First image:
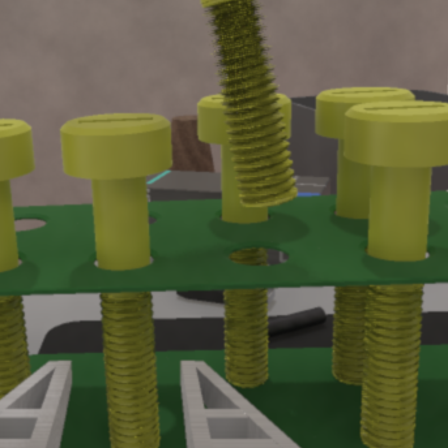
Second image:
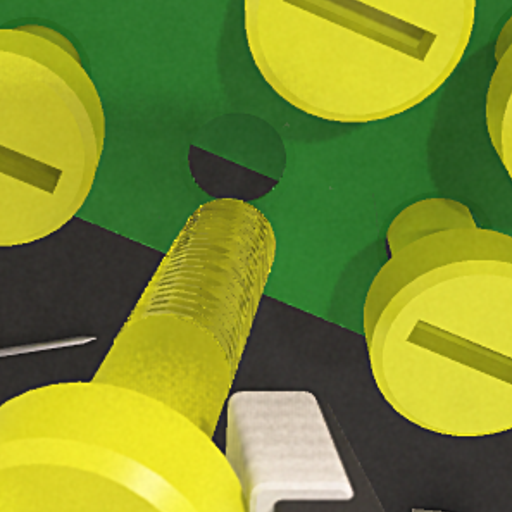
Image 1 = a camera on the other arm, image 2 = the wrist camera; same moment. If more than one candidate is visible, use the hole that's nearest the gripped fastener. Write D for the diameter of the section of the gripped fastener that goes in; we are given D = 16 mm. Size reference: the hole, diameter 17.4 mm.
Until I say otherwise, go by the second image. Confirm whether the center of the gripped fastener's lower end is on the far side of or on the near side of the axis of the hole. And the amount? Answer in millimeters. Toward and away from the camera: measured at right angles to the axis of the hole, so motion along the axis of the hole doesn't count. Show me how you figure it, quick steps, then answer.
The second image: tip at (229, 242), hole at (236, 160)
The first image: tip at (269, 199), hole at (258, 252)
Let g be the gap along the axis, d the offset away from the second image's camera, and s the offset to the right in the second image
s ≈ -1.3 mm
In the second image it looks 13.5 mm out along the axis: 0.35 g + 0.94 d + 0.01 s = 13.5
In the first image it looks 14.3 mm out along the axis: 0.94 g - 0.29 d + 0.18 s = 14.3
Solving: g = 17.8 mm, d = 7.7 mm
Final answer: 7.7 mm to the far side

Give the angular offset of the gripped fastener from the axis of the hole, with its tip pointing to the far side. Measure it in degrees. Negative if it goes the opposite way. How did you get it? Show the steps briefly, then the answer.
Tip at (229, 242)
50 mm back along its center line: (173, 361)
If it were straight, that would be at (227, 402)
The difference has a component of 36.3 px to the near side
At about 6.7 px/mm, that's 36.3 / 6.7 = 5.4 mm
Its rear end leans asin(5.4 / 50) = 6° that way, so its tip points to the far side
Final answer: 6

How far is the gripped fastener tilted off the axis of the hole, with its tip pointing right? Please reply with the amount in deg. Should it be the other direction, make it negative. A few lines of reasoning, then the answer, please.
Tip at (229, 242)
50 mm back along its center line: (173, 361)
If it were straight, that would be at (227, 402)
The difference has a component of 53.6 px left
At about 7.79 px/mm, that's 53.6 / 7.79 = 6.9 mm
Its rear end leans asin(6.9 / 50) = 8° that way, so its tip points right
Final answer: 8
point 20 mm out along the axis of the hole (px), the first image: (258, 185)
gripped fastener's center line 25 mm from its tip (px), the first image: (252, 109)
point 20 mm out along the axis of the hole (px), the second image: (236, 204)
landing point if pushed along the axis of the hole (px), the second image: (229, 201)
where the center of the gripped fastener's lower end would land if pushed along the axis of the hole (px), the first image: (269, 261)
